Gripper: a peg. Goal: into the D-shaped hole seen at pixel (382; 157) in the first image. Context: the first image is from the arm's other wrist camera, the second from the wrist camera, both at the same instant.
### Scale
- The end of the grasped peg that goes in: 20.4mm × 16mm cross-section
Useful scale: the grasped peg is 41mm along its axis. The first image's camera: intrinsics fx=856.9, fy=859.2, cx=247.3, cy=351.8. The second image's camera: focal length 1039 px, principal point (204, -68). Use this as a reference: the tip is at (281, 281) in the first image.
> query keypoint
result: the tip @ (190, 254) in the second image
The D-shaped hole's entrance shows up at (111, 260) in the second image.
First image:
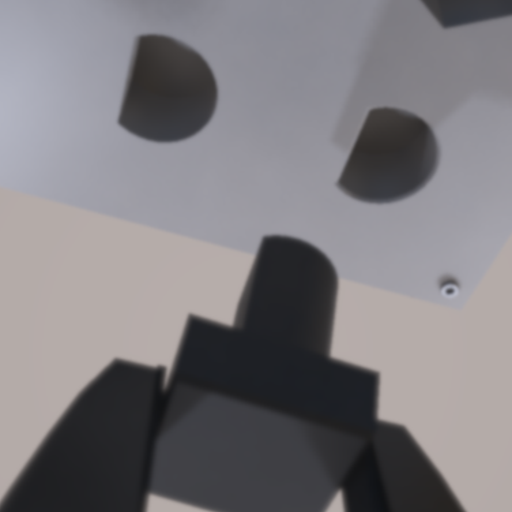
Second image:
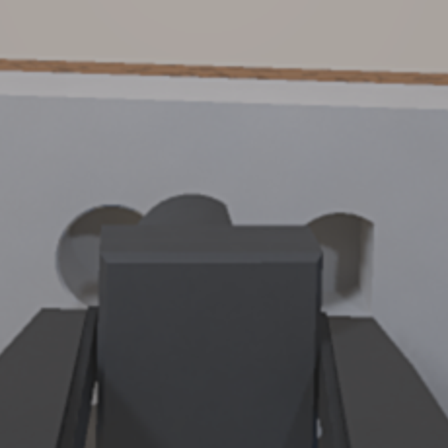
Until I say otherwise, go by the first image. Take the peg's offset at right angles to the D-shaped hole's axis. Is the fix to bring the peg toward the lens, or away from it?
Toward the lens, 5.8 mm.
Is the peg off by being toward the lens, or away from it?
Away from the lens, 5.8 mm.
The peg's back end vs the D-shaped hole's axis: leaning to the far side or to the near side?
near side
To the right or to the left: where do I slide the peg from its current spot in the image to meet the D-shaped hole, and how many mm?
To the right, 18.8 mm
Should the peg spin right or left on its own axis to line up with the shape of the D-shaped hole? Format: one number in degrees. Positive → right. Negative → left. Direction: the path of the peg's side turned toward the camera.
1
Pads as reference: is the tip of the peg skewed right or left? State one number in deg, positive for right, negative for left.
5
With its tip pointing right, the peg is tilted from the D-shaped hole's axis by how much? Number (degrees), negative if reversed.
5
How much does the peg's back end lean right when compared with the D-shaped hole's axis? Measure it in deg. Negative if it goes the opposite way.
-5
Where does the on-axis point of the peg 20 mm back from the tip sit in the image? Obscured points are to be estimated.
(265, 361)
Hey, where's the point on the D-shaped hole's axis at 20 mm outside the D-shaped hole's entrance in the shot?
(387, 220)
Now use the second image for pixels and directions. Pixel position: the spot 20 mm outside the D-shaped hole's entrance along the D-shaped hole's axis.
(100, 300)
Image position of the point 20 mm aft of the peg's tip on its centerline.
(198, 300)
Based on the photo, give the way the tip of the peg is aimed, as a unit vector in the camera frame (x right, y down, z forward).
[-0.07, -0.03, 1.00]
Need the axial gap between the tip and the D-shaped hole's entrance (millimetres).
29.4 mm
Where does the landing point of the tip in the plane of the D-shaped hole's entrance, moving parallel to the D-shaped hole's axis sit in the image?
(193, 202)
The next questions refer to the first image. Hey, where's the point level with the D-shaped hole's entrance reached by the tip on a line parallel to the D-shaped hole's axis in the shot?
(287, 184)
